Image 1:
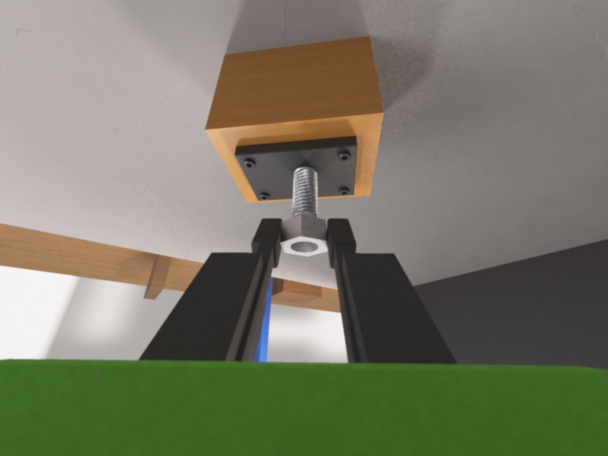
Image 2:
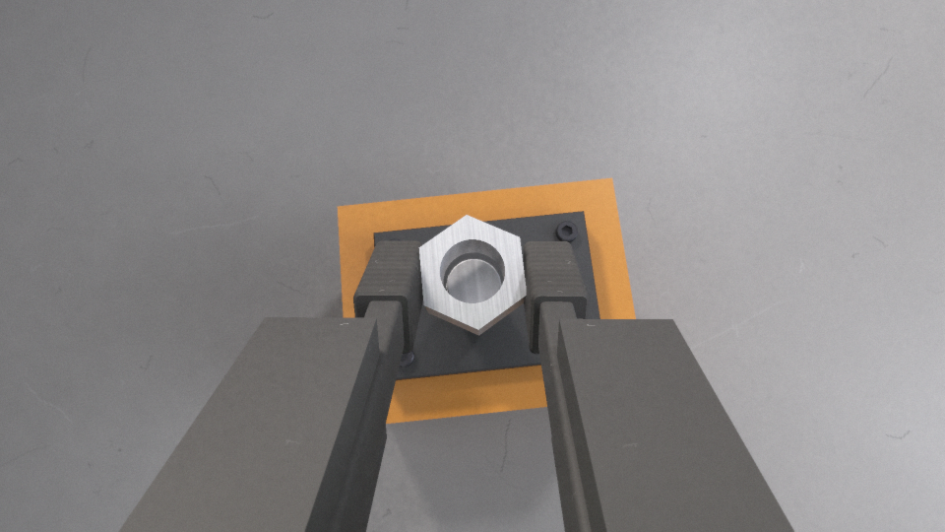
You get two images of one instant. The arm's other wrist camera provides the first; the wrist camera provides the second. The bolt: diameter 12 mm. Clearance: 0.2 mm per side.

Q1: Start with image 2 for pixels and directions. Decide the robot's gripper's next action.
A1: It's lined up and straight, so guide it straight on.
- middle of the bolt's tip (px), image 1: (304, 218)
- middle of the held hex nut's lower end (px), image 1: (304, 226)
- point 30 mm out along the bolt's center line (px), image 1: (303, 283)
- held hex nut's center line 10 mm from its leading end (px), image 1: (304, 246)
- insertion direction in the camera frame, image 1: [0.01, -0.89, 0.46]
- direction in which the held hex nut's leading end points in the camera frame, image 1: [0.01, -0.89, 0.46]
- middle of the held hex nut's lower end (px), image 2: (473, 281)
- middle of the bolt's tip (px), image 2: (473, 285)
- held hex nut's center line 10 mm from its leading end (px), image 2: (472, 271)
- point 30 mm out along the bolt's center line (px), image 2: (470, 249)
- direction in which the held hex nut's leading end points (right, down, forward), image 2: [0.02, 0.23, 0.97]
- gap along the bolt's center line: 4 mm
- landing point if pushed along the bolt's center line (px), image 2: (473, 285)
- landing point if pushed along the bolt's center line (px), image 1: (304, 218)
